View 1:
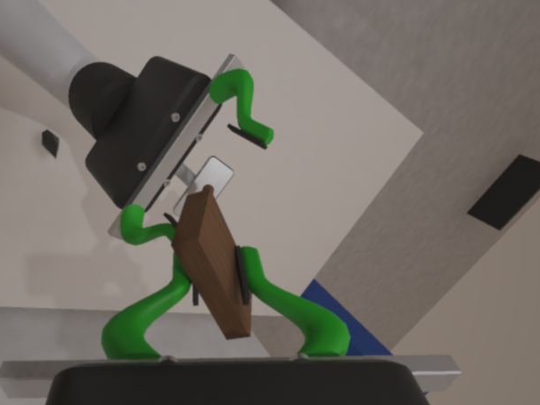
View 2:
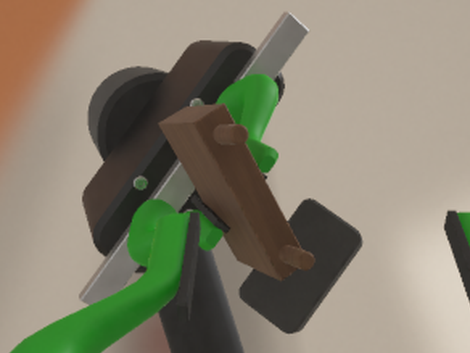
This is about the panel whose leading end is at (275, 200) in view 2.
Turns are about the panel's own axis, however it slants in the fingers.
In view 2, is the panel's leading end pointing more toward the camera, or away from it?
Toward
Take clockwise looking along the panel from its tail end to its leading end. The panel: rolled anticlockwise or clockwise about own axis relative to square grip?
Anticlockwise
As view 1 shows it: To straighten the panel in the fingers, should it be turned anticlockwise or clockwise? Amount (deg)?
Clockwise, 25°
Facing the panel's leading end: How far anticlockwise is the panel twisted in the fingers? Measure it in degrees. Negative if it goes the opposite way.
-25
